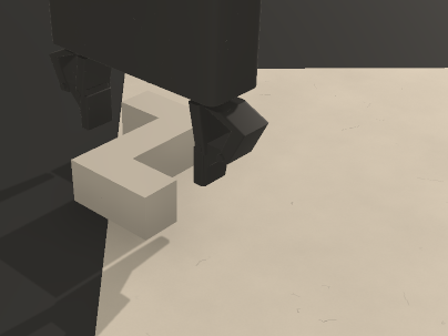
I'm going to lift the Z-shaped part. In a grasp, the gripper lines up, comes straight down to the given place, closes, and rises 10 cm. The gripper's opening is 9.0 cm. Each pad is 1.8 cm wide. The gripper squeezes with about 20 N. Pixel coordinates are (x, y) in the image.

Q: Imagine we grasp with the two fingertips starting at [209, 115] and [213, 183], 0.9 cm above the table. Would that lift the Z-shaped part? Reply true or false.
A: false
